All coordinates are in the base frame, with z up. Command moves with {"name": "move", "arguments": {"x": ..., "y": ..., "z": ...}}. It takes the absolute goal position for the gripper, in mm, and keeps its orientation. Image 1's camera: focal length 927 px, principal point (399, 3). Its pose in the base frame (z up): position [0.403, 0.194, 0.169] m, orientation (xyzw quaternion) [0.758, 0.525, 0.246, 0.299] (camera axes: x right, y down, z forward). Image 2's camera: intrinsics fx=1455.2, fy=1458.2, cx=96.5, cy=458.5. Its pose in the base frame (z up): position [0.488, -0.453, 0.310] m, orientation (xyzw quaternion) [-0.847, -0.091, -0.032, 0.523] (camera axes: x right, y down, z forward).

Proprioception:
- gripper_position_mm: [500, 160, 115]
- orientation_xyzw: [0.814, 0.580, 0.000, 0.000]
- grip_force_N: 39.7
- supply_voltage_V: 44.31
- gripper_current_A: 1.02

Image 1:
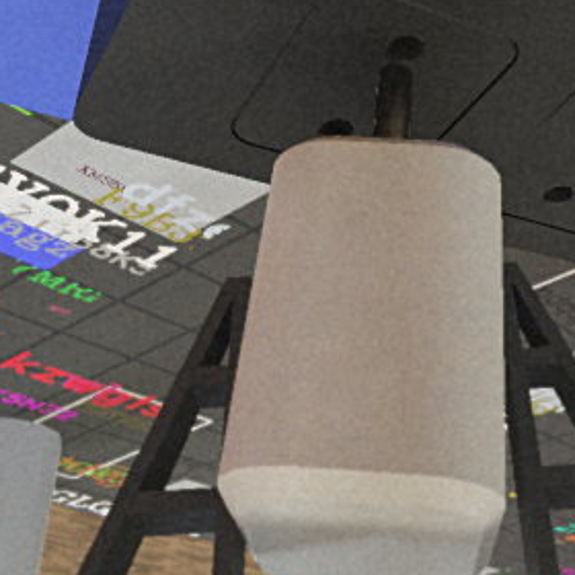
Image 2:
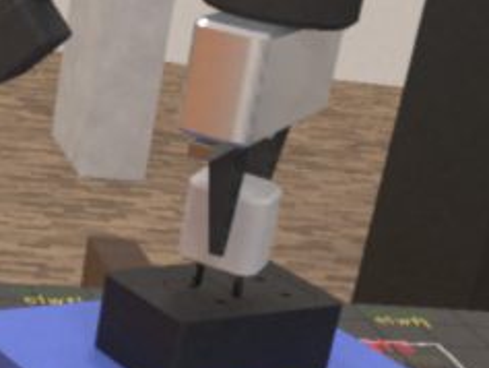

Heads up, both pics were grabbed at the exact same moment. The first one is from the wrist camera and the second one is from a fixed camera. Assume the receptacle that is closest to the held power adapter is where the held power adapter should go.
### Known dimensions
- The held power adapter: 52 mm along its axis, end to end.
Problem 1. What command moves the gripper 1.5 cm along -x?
{"name": "move", "arguments": {"x": 485, "y": 160, "z": 115}}
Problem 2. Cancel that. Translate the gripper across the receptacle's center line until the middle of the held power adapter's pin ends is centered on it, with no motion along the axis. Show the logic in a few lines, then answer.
Now at [500, 160, 115]
Move by [-4, -2, 0]
x: 500 - 4 = 496
y: 160 - 2 = 158
z: 115 + 0 = 115
=> {"name": "move", "arguments": {"x": 496, "y": 158, "z": 115}}
